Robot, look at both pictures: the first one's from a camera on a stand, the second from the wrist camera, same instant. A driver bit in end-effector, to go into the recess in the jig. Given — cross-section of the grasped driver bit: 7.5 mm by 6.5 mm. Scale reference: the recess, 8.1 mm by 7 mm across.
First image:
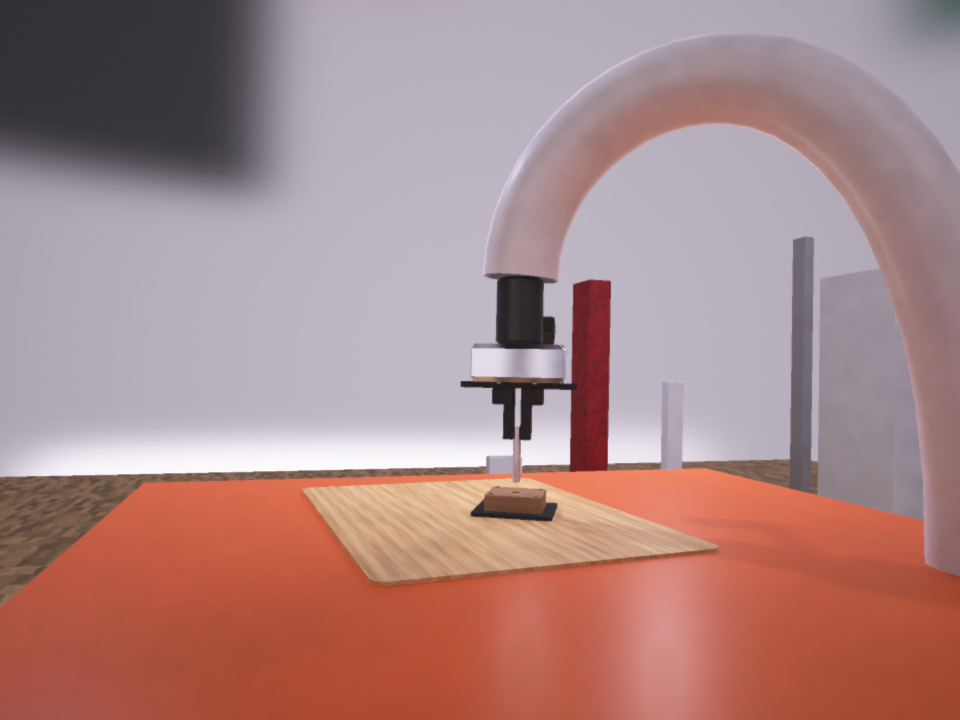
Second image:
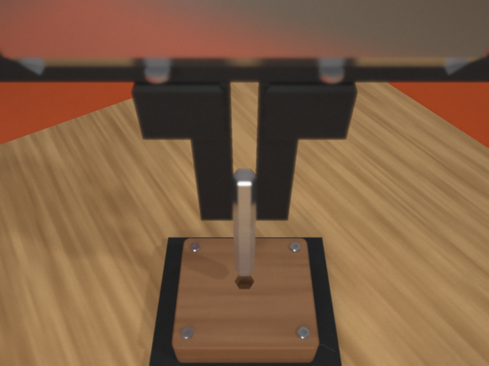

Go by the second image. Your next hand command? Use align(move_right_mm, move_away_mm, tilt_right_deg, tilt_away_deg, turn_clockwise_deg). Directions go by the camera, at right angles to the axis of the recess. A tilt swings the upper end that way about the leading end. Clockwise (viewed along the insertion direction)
align(0.0, 0.2, 0, 0, 0)
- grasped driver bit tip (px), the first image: (516, 481)
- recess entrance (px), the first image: (516, 492)
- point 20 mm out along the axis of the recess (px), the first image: (516, 471)
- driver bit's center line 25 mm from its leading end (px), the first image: (516, 455)
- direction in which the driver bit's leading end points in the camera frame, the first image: [-0.02, 1.00, -0.02]
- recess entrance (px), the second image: (244, 281)
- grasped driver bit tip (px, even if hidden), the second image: (244, 269)
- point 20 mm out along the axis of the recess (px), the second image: (244, 254)
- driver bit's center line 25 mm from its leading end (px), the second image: (244, 231)
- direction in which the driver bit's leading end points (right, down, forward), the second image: [0.00, 0.67, 0.74]
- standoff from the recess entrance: 10 mm
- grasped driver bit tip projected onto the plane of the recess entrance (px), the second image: (244, 281)
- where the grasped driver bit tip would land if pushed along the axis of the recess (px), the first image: (516, 492)
